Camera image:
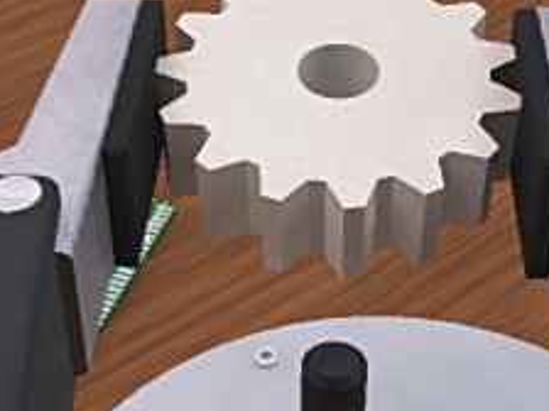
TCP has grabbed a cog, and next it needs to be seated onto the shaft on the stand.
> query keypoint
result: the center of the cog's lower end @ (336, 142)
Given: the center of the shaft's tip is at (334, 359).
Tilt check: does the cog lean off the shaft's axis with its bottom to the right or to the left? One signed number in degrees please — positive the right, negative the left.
0

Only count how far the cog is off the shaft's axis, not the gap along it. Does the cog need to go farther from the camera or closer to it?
Closer to the camera, by 2.9 mm.

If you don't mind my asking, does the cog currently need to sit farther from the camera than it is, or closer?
closer

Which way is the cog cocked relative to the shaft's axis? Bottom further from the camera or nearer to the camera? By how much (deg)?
further, 8°

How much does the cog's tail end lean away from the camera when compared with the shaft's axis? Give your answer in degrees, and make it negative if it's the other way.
-8

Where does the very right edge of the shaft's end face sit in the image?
(358, 360)

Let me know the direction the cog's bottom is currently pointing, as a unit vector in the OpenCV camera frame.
[0.00, 0.72, 0.70]

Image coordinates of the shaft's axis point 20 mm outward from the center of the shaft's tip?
(338, 235)

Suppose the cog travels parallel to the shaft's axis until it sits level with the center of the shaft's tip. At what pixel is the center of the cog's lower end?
(330, 341)

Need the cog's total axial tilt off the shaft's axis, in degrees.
8°
